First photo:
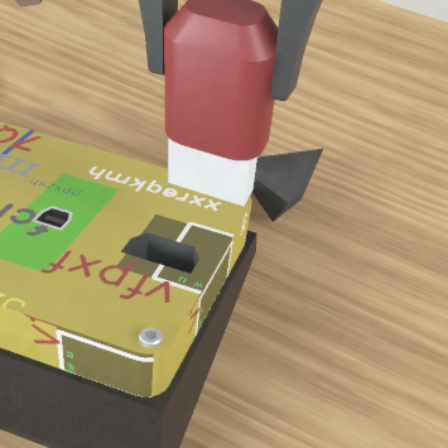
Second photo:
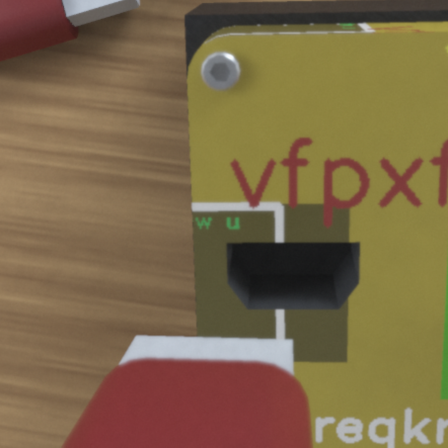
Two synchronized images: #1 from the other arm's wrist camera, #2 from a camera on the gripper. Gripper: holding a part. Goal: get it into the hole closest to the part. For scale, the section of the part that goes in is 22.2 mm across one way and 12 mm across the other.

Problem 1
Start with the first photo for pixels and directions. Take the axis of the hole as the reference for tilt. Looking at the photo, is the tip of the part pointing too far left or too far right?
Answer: It's pointing too far right.
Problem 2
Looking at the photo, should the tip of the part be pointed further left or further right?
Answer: It should be pointed further left.
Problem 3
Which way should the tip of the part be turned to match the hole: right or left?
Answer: Left
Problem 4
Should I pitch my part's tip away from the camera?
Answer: No.
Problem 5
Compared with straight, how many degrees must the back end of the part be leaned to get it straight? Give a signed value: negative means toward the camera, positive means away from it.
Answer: +9°
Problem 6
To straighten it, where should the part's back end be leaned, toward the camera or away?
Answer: It should be leaned away from the camera.
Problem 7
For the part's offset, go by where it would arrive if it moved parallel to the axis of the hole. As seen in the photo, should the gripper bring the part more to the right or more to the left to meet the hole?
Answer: It should bring it more to the left.
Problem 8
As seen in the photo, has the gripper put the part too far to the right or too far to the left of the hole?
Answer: It has put it too far to the right.
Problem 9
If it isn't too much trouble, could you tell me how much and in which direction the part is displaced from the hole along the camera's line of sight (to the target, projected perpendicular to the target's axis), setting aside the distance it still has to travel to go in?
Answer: 1.0 mm away from the camera
